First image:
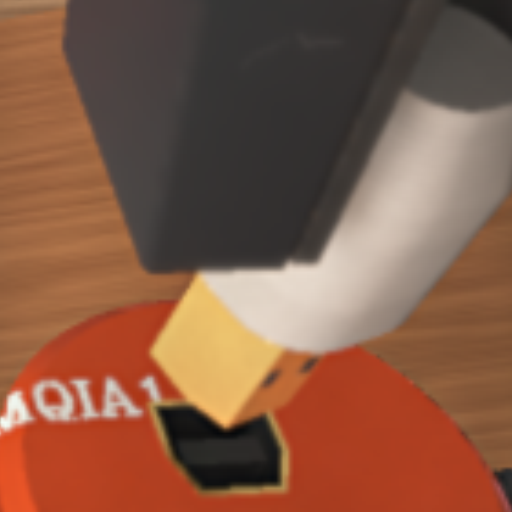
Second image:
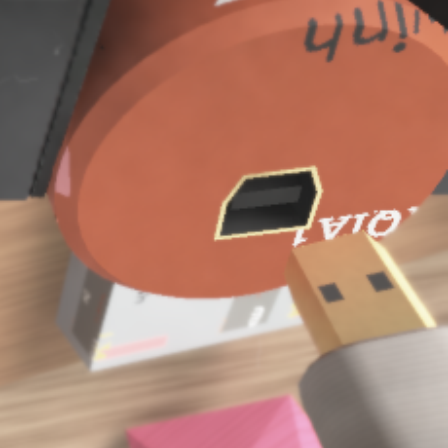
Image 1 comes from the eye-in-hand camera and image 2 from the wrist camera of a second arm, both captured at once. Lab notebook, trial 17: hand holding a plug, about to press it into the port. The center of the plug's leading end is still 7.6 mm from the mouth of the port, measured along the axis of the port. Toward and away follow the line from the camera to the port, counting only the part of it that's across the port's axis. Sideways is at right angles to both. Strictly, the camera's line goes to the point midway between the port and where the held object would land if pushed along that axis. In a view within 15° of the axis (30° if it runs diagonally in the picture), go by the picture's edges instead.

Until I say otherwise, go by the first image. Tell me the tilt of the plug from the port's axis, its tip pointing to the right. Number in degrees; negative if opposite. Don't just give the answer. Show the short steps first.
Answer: Tip at (222, 378)
30 mm back along its center line: (434, 73)
If it were straight, that would be at (364, 60)
The difference has a component of 70.0 px to the right
At about 19.29 px/mm, that's 70.0 / 19.29 = 3.6 mm
Its tail end leans asin(3.6 / 30) = 7° that way, so its tip points to the left
So: -7

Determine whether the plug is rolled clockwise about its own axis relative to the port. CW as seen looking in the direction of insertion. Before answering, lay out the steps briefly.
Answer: Across its tip, its midline runs from (190, 339) to (254, 418)
Matched to the port, that would run from (206, 337) to (238, 420)
So it's rolled about 21° anticlockwise
So: No
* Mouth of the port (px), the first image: (224, 445)
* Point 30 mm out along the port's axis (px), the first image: (358, 163)
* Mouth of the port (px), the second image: (270, 203)
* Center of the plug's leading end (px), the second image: (332, 264)
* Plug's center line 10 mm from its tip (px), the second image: (387, 357)
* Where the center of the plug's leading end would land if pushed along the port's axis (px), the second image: (289, 206)
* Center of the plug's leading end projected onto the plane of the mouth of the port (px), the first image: (195, 438)
